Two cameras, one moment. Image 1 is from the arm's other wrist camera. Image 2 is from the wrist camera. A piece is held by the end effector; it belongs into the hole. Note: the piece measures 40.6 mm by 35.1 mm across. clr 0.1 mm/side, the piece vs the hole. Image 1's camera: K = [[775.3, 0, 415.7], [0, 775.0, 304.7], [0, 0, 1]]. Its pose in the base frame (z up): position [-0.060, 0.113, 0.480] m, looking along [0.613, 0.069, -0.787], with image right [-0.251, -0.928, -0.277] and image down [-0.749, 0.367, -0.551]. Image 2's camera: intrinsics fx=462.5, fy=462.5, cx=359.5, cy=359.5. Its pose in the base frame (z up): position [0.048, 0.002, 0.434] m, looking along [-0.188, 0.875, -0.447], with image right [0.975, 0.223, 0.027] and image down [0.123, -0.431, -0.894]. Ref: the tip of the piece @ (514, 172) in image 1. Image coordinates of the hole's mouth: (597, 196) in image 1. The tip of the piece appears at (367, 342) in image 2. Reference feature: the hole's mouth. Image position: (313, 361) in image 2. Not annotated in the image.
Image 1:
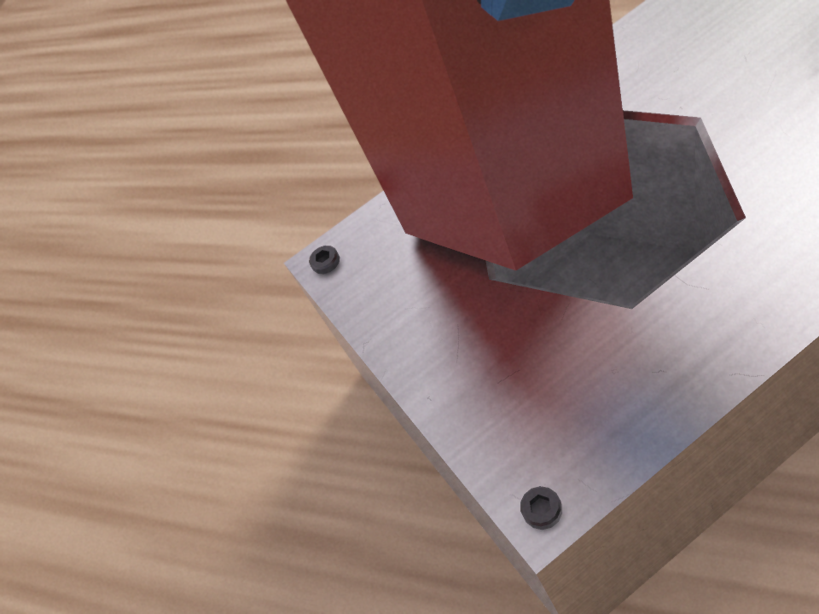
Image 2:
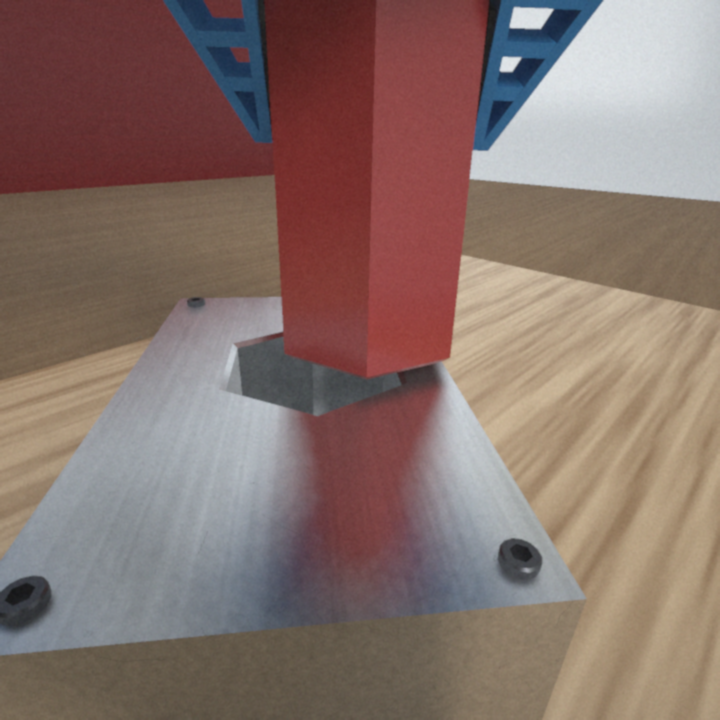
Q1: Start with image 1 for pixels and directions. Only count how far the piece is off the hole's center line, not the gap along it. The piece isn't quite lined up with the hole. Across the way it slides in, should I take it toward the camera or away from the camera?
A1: toward

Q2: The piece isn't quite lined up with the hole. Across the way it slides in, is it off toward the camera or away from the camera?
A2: away

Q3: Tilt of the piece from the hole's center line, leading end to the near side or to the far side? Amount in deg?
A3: Far side, 1 deg

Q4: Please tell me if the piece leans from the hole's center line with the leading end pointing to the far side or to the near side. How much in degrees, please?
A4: Far side, 1 deg

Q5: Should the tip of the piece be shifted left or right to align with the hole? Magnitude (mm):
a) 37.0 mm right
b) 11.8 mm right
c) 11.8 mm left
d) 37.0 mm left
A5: b

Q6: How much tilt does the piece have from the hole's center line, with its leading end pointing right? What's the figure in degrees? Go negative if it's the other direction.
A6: +1

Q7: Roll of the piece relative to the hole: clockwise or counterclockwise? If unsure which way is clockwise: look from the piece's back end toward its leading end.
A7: Clockwise

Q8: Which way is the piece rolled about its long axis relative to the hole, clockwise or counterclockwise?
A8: Clockwise

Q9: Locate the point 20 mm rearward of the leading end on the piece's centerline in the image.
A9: (486, 77)

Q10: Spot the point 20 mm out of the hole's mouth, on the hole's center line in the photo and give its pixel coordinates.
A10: (583, 97)

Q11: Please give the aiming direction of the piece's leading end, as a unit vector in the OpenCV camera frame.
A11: [0.30, 0.53, 0.79]

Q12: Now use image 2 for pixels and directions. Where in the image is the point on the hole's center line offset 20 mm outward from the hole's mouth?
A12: (312, 272)

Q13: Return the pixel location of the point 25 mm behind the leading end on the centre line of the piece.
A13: (370, 232)

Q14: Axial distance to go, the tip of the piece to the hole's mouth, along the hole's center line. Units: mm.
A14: 1.6 mm

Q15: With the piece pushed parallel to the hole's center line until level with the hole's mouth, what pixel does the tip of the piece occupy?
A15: (367, 348)

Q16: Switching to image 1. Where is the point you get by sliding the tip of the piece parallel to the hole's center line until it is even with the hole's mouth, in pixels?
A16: (516, 178)
